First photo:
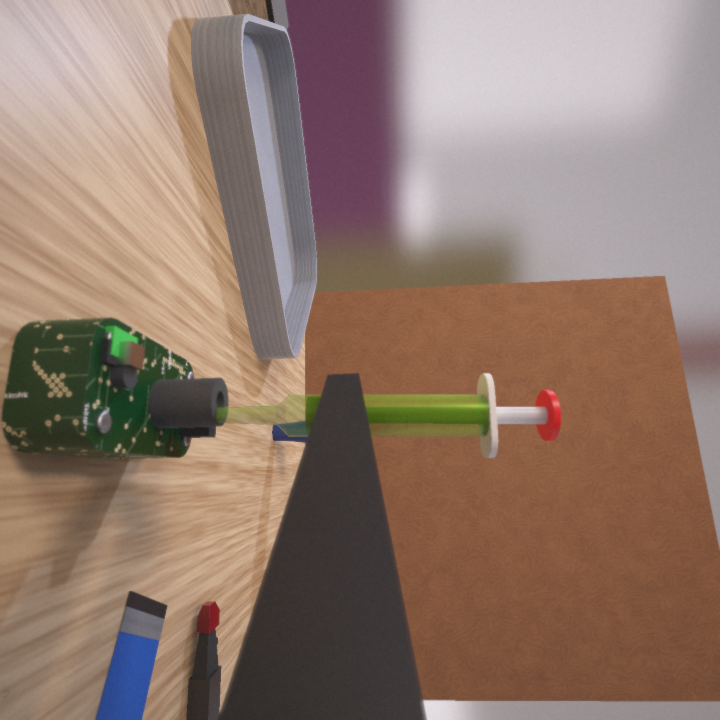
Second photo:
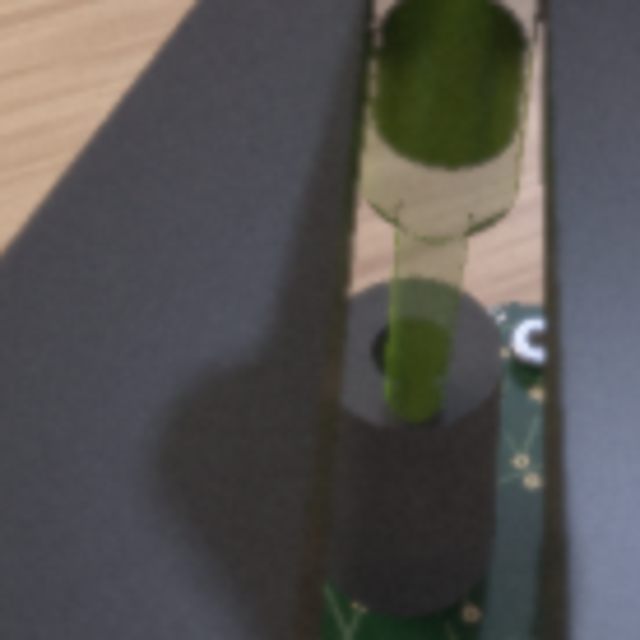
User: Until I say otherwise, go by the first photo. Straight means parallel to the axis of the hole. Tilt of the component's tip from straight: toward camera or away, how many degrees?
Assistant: Toward, 3°
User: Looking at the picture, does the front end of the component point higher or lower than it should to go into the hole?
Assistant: higher
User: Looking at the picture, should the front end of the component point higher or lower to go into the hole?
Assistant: lower
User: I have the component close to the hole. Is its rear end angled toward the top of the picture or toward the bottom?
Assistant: Bottom
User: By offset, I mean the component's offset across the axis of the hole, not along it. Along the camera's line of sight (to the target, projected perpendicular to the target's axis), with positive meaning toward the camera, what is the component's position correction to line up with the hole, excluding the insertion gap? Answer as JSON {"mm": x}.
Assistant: {"mm": -2}
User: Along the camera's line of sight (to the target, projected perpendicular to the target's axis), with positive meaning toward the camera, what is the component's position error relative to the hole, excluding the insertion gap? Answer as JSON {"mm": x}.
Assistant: {"mm": 2}
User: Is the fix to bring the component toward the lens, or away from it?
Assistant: Away from the lens, 2 mm.
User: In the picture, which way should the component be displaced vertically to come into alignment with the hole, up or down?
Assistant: Up
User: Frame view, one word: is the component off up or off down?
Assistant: down
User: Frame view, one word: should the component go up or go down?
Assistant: up
